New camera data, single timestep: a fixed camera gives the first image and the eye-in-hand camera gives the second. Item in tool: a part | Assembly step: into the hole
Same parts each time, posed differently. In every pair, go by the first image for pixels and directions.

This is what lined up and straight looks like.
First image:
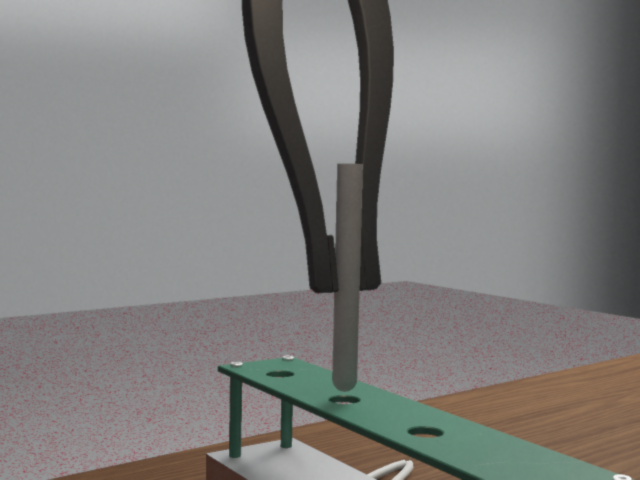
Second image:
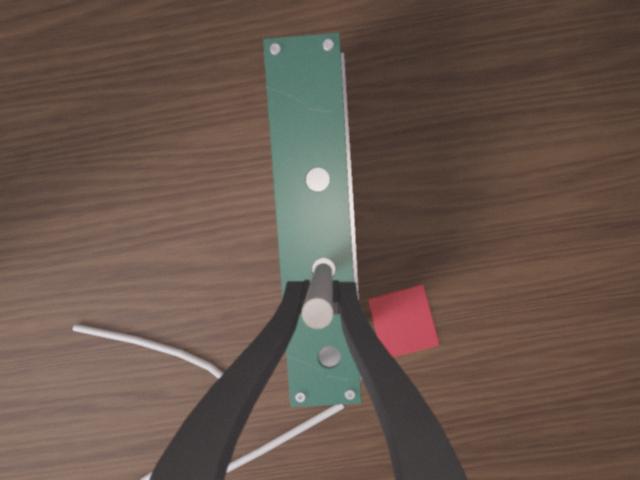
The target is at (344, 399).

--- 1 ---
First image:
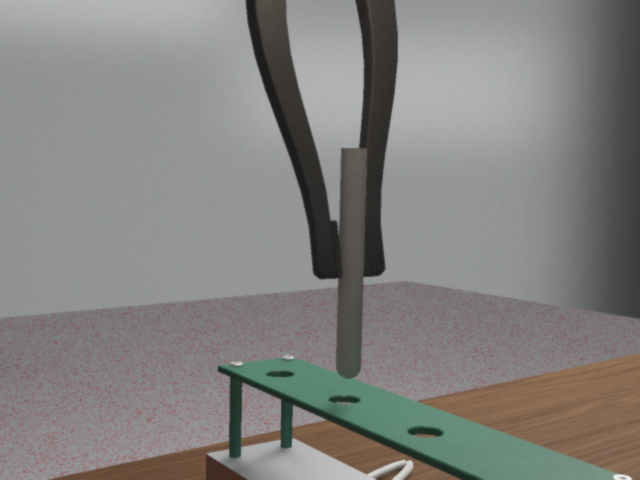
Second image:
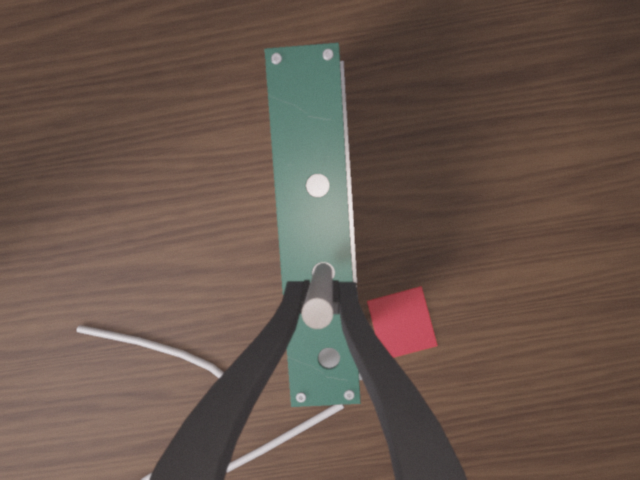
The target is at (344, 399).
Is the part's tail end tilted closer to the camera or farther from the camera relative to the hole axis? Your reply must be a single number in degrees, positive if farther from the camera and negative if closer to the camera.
0

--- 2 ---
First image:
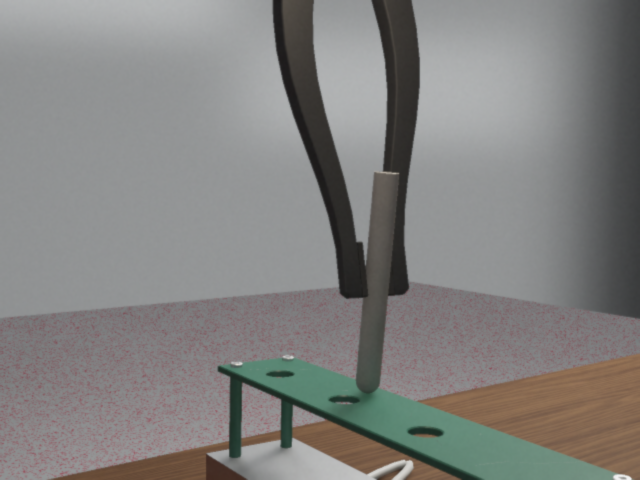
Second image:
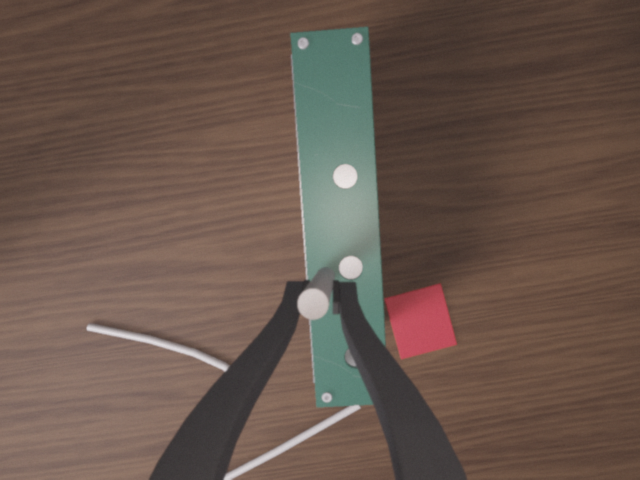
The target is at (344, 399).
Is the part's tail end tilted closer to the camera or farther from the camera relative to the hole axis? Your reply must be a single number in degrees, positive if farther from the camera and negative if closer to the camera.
-2

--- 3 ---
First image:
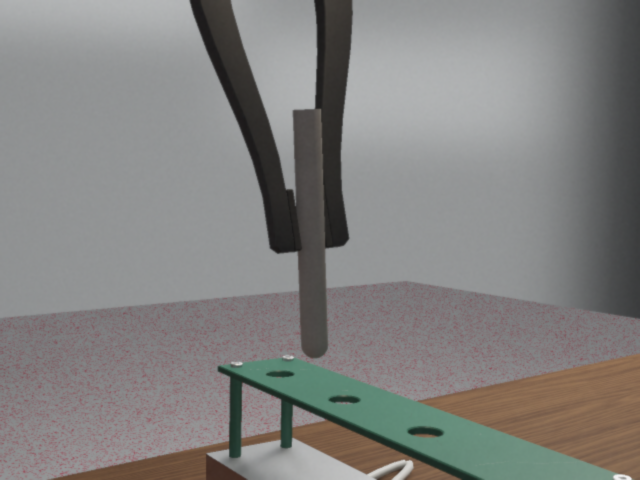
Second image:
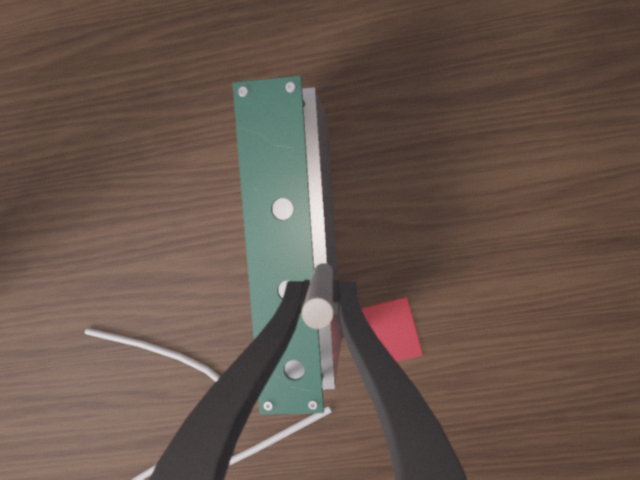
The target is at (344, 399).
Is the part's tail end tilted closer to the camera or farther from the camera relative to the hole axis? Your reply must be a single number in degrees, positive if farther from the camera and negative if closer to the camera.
-2

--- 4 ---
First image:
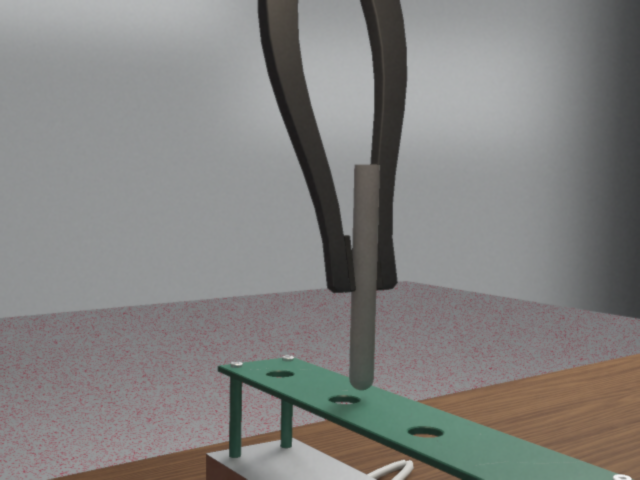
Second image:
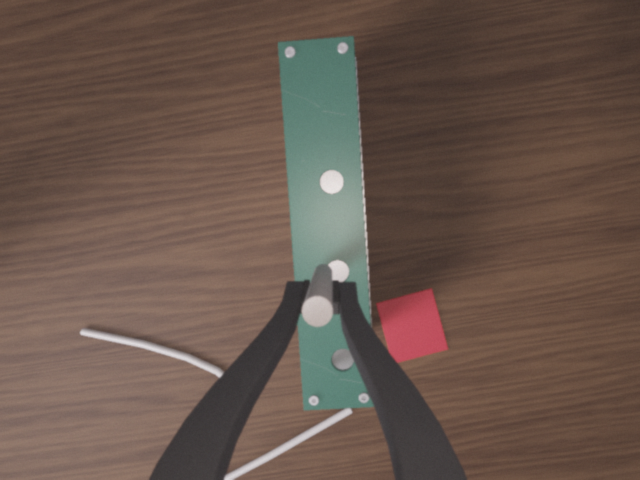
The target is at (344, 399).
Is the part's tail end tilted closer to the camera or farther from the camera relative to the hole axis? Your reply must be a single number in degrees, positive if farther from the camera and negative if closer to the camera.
0

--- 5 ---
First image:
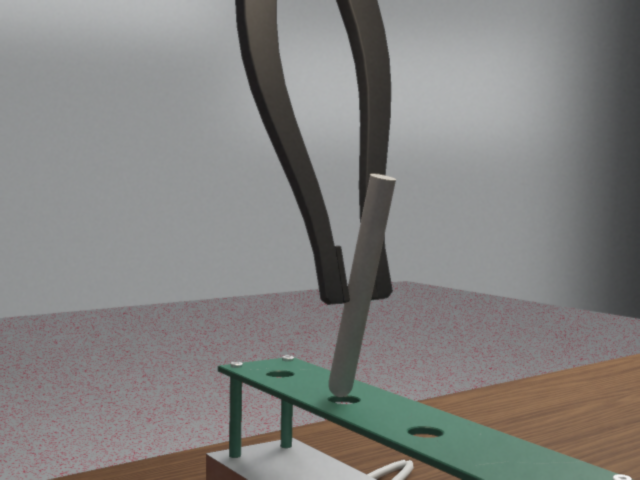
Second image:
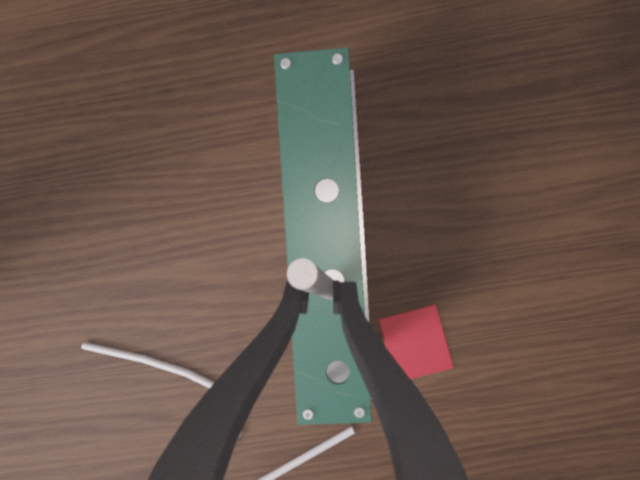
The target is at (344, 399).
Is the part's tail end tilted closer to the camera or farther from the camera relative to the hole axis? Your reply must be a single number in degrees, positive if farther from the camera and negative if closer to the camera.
-7
